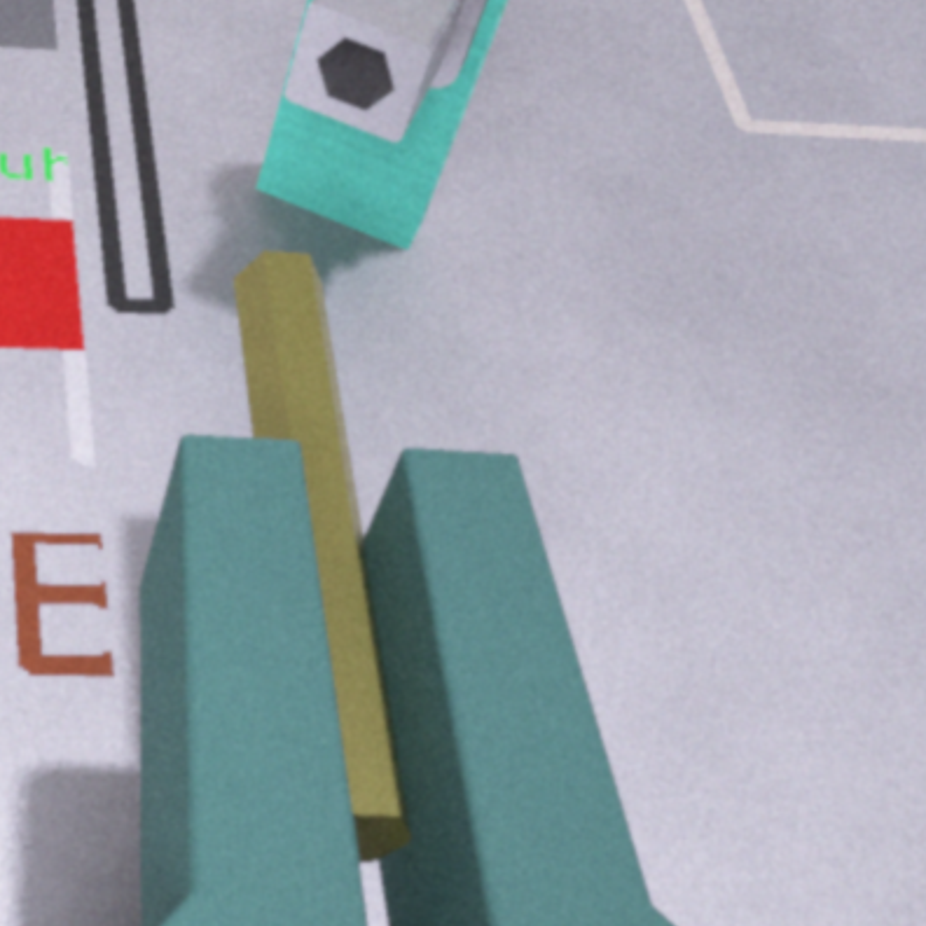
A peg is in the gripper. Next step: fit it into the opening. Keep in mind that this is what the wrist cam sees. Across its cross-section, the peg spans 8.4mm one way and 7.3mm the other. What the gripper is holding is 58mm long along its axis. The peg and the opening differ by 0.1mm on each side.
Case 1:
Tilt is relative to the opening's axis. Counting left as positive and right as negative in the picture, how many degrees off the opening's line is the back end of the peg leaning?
-26°
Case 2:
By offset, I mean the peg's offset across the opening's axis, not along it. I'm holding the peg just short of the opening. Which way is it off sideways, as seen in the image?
Right.
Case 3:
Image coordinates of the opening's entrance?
[355, 74]
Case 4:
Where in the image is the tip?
[277, 281]
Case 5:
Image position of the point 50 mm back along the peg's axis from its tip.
[344, 749]
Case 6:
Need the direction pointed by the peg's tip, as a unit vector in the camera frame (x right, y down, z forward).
[-0.03, -0.81, 0.58]
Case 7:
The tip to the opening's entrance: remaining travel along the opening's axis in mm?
32.2 mm
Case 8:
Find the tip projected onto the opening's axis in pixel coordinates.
[240, 267]
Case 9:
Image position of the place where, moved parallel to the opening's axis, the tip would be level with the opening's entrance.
[389, 86]
